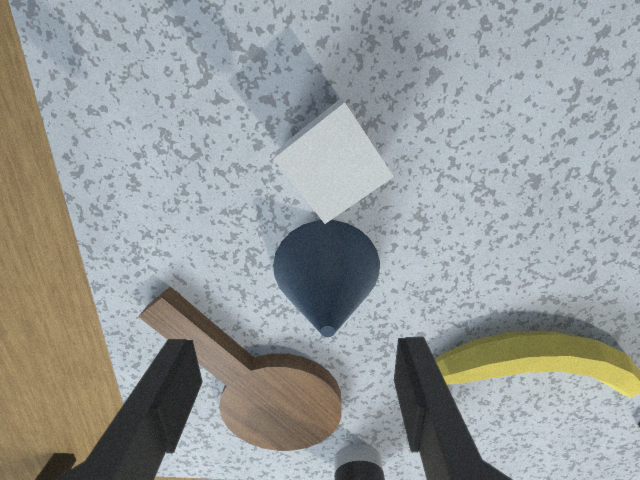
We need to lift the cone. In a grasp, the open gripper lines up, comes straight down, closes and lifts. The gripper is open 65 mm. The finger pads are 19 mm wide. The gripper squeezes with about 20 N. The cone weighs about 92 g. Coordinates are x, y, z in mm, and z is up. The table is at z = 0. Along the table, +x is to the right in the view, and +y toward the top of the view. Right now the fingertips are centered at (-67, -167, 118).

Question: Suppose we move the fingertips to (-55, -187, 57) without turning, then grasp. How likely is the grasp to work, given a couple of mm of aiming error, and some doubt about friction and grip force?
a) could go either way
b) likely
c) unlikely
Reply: c

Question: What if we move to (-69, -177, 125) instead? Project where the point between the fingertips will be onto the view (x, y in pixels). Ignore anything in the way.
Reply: (291, 396)

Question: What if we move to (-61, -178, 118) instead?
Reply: (314, 384)

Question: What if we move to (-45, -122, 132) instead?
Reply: (382, 257)

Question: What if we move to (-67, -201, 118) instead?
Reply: (299, 428)
